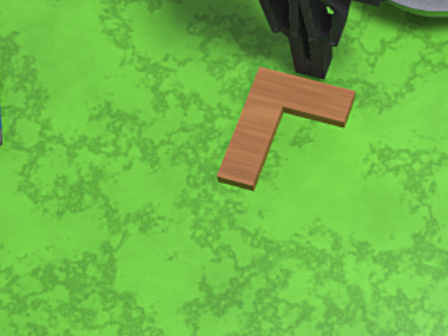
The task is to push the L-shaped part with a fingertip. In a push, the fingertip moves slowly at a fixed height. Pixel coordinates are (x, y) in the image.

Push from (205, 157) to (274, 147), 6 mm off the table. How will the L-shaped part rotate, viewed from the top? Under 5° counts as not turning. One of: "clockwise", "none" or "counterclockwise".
counterclockwise
